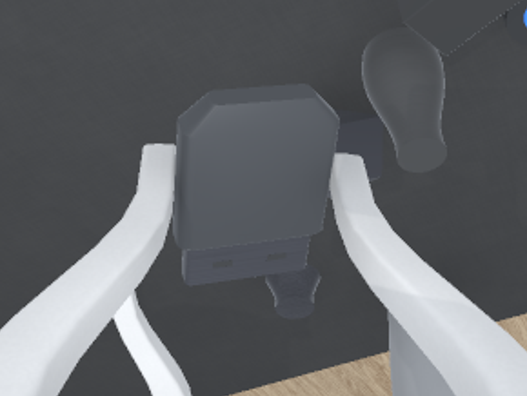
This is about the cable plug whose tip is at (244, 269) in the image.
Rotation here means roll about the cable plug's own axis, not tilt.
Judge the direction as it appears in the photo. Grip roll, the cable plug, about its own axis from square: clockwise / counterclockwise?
Counterclockwise
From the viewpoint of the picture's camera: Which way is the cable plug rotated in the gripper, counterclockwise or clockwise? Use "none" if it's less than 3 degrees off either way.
Counterclockwise
